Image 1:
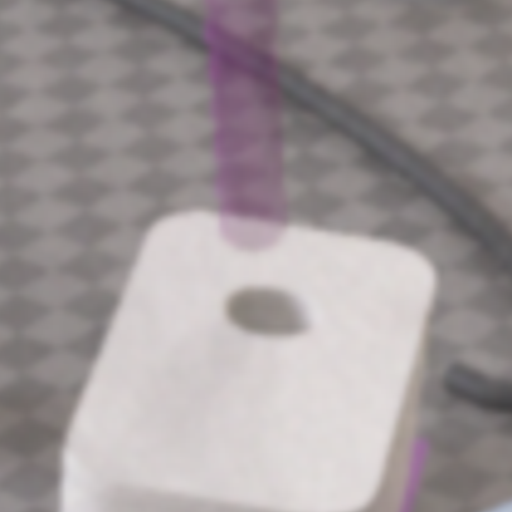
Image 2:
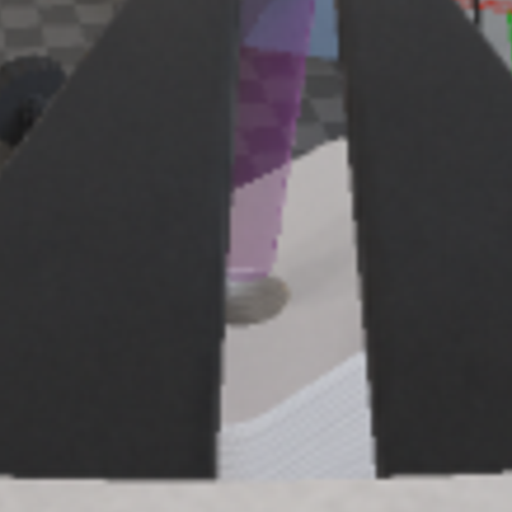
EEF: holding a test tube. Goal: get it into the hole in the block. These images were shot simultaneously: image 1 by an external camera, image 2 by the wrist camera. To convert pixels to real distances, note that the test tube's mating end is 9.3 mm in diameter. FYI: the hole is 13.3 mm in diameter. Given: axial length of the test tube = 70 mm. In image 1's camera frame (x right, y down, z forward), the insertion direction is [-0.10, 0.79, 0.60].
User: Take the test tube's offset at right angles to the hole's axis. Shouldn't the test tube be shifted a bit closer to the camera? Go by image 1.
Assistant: Yes

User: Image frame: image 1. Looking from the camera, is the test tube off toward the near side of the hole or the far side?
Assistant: Far side

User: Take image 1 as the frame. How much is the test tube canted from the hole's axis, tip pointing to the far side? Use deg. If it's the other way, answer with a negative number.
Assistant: 4

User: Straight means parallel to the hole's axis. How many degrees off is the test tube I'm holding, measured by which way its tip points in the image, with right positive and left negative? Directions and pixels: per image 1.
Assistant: 7°

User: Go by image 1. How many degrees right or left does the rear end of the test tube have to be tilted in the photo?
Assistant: 7° right.
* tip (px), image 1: (253, 235)
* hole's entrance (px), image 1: (271, 310)
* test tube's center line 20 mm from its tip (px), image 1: (246, 114)
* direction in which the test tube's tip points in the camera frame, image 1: [0.03, 0.75, 0.66]
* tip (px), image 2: (238, 263)
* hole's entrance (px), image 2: (239, 296)
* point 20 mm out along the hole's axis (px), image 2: (235, 173)
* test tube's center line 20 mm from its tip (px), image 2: (256, 135)
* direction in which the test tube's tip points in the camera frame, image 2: [-0.14, 0.91, 0.38]
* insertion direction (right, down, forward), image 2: [0.01, 0.93, 0.37]
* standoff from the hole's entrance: 9.4 mm
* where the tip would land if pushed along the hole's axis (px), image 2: (240, 319)
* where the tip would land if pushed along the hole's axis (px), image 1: (247, 292)

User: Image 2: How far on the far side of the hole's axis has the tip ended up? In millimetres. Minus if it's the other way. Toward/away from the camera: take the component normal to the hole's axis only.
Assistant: -5.6

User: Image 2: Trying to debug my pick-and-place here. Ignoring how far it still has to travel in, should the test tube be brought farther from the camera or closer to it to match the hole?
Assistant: Farther
